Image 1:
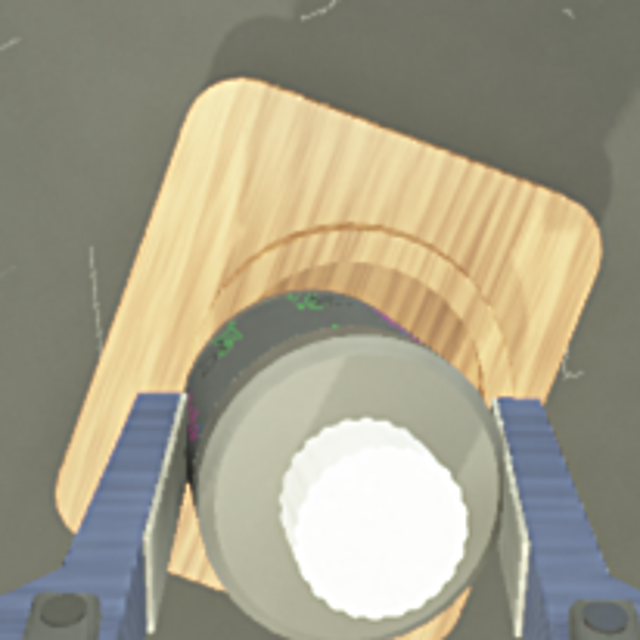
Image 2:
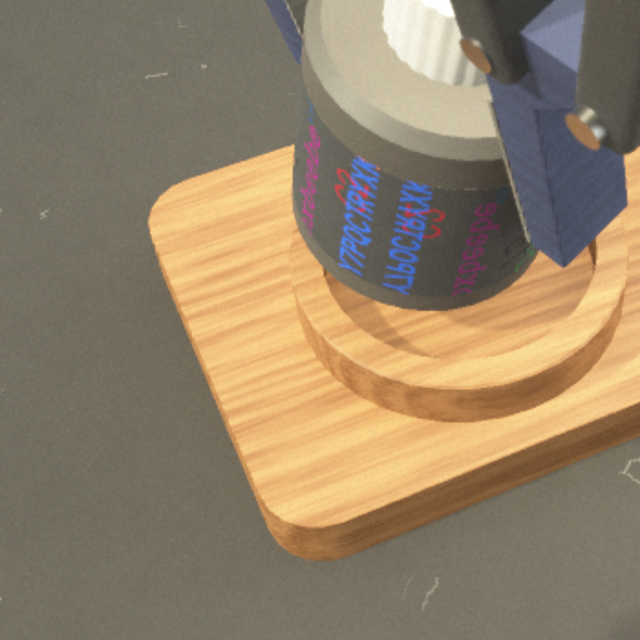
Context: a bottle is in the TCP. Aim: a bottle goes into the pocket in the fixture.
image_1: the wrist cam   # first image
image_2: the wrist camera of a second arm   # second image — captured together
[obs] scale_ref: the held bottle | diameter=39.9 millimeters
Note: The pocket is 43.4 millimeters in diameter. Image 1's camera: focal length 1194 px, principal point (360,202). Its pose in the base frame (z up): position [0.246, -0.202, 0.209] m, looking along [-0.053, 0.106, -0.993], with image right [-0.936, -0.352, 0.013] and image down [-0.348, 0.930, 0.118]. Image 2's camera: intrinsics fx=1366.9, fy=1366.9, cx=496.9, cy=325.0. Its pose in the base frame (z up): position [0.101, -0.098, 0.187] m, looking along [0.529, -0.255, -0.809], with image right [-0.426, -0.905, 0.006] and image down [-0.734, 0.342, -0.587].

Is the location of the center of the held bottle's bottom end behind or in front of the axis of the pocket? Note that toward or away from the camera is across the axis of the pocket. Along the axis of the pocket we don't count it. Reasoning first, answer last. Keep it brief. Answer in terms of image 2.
Image 2: leading end at (419,206), pocket at (459,246)
Image 1: leading end at (305,413), pocket at (350,394)
Let g be the gap along the axis, d the offset away from image 2's camera, and s the offset to the right in image 2
s ≈ -5.9 mm
In image 2 it looks 6.3 mm out along the axis: 0.63 g + 0.77 d + 0.02 s = 6.3
In image 1 it looks 2.8 mm out along the axis: 0.27 g - 0.66 d - 0.7 s = 2.8
Solving: g = 5.1 mm, d = 4.1 mm
=> behind
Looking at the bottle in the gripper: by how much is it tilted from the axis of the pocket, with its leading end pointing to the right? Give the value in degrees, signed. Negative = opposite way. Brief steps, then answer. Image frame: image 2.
Leading end at (419,206)
30 mm back along its center line: (446,84)
If it were straight, that would be at (411,63)
The difference has a component of 34.5 px to the right
At about 7.27 px/mm, that's 34.5 / 7.27 = 4.7 mm
Its back end leans asin(4.7 / 30) = 9° that way, so its leading end points to the left
=> -9
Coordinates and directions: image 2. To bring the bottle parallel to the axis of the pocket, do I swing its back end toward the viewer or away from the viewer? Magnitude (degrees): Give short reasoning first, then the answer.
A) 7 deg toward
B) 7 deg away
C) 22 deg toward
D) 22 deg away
Leading end at (419,206)
30 mm back along its center line: (446,84)
If it were straight, that would be at (411,63)
The difference has a component of 18.2 px toward the viewer
At about 5.09 px/mm, that's 18.2 / 5.09 = 3.6 mm
Its back end leans asin(3.6 / 30) = 7° that way, so its leading end points away from the viewer
=> B
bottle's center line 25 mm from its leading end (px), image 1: (335,459)
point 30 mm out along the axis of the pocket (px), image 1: (351,455)
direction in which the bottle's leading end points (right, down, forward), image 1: [-0.21, -0.08, 0.98]
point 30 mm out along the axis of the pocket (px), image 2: (455,110)
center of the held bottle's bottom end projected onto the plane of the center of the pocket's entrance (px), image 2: (421,227)
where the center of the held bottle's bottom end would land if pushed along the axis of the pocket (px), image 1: (306,403)
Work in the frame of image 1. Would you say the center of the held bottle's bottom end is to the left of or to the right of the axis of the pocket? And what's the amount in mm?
7.0 mm left
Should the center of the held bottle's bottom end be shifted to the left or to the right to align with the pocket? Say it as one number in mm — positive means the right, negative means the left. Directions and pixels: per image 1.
+7.0
